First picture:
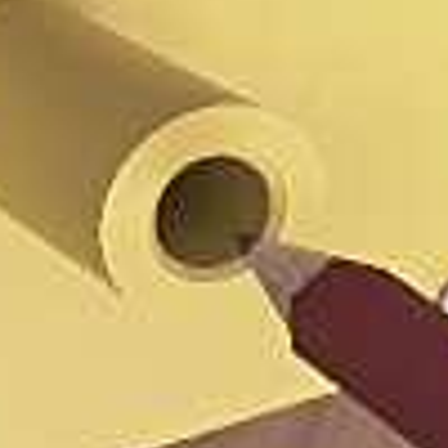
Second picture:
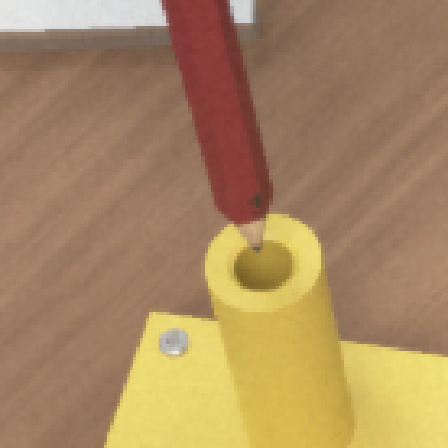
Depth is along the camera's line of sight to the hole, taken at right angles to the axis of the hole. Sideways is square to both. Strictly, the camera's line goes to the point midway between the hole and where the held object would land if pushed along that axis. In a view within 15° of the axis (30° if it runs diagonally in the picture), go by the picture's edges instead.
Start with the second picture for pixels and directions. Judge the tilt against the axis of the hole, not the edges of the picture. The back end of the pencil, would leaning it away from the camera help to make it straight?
Yes

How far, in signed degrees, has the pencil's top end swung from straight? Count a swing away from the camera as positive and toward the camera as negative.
-7°
